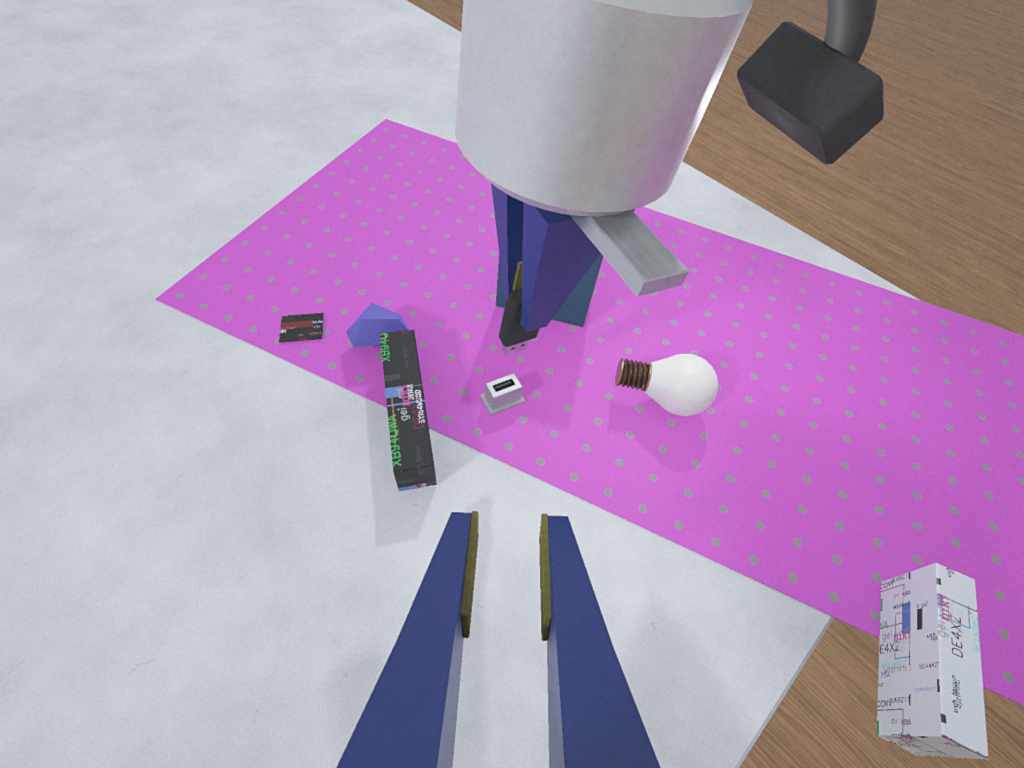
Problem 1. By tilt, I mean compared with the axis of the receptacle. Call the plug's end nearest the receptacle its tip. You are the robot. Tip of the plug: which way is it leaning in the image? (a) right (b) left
b
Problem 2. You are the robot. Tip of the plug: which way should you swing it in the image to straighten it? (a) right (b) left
a
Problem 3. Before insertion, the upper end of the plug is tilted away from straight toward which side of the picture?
Right
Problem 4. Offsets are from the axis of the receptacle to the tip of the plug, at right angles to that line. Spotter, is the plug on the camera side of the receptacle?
Yes
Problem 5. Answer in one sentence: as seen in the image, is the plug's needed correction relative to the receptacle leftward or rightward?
Its needed correction is leftward.
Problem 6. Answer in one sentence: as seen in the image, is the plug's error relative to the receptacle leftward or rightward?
Its error is rightward.
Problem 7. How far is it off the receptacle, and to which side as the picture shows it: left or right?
3 mm to the right
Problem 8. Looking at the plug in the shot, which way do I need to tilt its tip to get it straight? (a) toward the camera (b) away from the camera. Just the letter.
a
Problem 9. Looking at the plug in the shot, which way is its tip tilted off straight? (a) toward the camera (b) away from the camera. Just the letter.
b
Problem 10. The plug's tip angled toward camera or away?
away
